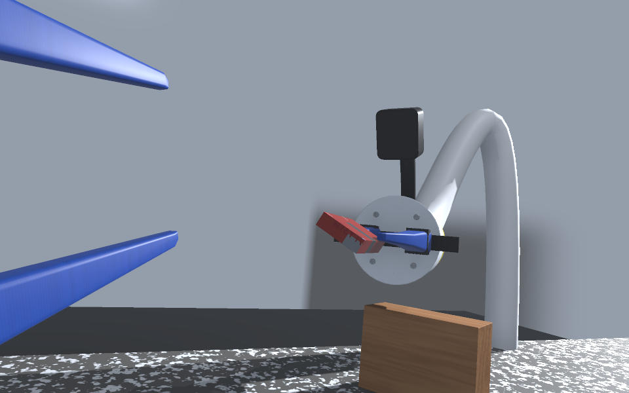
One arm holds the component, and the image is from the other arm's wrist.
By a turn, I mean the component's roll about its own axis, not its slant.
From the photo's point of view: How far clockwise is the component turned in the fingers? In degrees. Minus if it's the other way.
29
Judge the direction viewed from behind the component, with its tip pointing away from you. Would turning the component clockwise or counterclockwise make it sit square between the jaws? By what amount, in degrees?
clockwise, 29°
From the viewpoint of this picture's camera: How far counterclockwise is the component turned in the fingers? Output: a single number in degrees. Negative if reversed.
-29
